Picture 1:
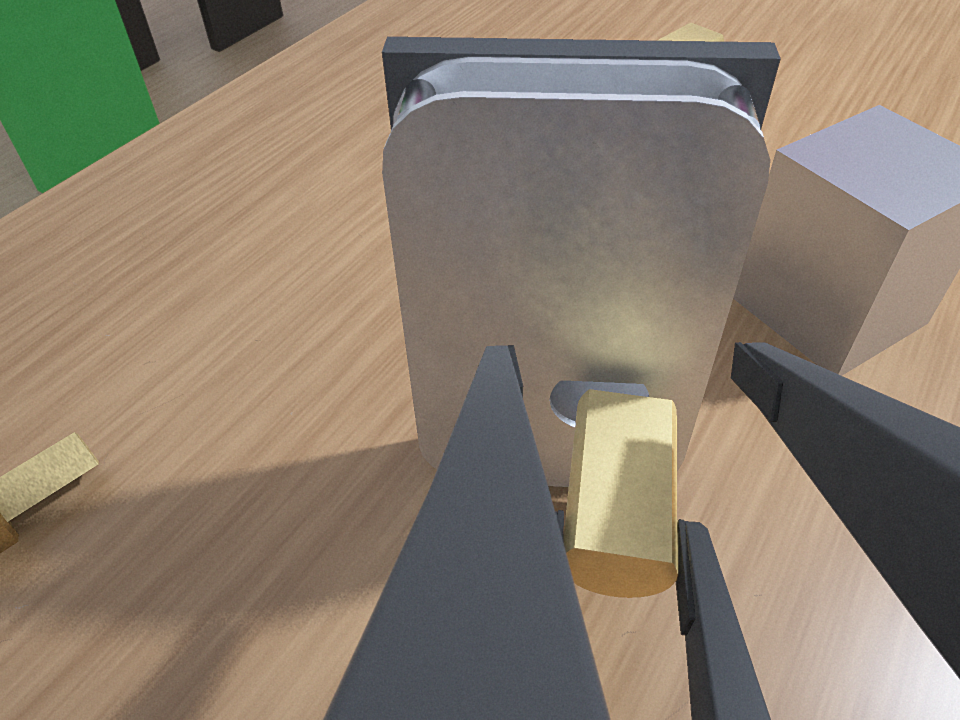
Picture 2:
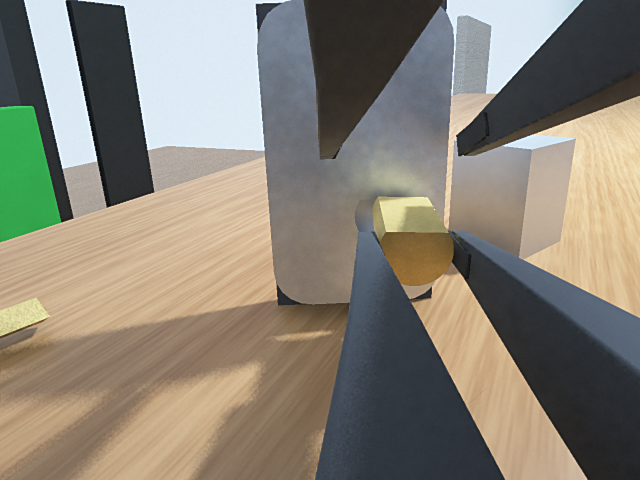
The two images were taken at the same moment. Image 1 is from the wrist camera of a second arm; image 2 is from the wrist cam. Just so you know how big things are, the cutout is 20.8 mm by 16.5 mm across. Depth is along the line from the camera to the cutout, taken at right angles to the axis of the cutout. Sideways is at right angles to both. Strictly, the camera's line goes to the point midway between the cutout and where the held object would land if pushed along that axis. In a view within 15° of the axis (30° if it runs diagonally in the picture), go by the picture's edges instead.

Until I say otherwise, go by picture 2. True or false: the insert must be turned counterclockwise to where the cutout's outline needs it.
True
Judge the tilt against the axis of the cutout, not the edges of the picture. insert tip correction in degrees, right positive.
-4
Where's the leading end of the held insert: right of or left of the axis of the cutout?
right
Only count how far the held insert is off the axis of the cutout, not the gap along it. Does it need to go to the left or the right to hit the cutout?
left
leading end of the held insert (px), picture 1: (626, 412)
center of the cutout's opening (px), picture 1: (599, 401)
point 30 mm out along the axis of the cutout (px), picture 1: (603, 526)
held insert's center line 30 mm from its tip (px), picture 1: (619, 542)
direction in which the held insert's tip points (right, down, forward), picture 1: [0.17, -0.73, 0.66]
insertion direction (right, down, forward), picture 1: [0.08, -0.74, 0.67]
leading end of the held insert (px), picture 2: (401, 213)
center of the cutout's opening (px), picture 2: (384, 215)
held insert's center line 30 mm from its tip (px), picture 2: (413, 245)
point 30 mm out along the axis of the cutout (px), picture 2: (400, 246)
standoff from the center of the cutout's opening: 4.3 mm
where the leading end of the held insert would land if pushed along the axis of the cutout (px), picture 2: (399, 209)
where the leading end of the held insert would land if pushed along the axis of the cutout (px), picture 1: (625, 396)
